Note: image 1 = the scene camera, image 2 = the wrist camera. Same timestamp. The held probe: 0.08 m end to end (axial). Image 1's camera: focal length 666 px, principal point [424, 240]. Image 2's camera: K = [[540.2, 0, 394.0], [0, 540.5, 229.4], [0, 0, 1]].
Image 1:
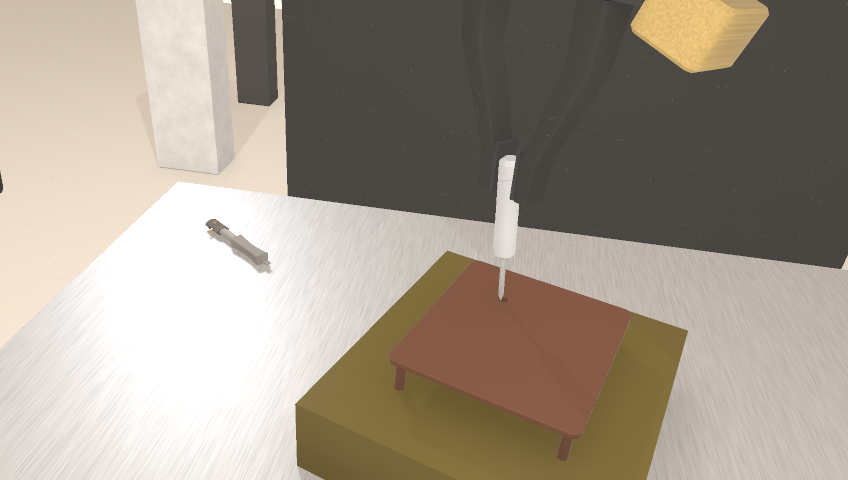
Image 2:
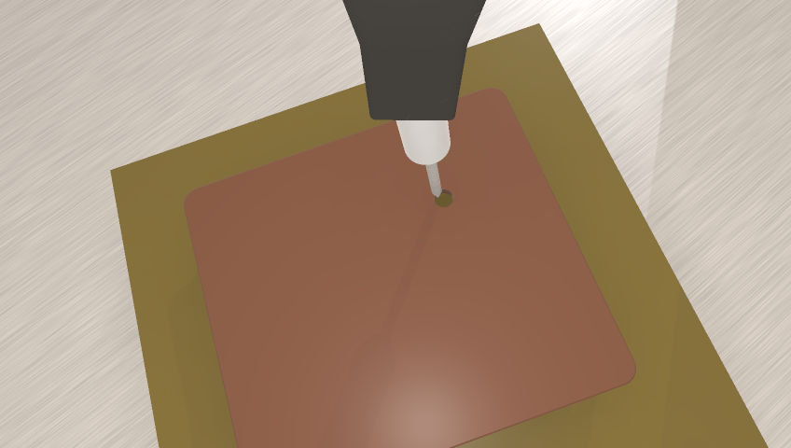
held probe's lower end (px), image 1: [500, 300]
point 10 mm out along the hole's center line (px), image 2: [443, 184]
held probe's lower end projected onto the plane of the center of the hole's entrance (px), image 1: [500, 300]
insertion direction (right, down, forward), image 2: [0.08, 0.32, 0.94]
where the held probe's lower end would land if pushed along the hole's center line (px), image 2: [437, 197]
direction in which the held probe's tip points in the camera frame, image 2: [0.16, 0.35, 0.92]
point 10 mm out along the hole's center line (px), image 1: [505, 284]
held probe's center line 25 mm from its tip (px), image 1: [503, 260]
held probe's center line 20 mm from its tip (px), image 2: [431, 163]
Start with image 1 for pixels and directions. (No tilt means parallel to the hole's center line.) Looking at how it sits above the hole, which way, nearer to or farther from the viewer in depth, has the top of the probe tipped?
Toward the viewer
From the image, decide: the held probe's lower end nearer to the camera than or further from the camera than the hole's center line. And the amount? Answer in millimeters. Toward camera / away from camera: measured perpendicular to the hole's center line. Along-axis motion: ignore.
nearer, 1 mm
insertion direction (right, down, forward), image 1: [-0.08, 0.86, 0.51]
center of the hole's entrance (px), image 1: [503, 300]
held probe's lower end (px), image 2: [437, 196]
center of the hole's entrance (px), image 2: [443, 198]
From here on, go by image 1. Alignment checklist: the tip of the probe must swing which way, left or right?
left
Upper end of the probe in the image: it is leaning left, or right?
left
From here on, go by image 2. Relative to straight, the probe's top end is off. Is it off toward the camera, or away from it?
away
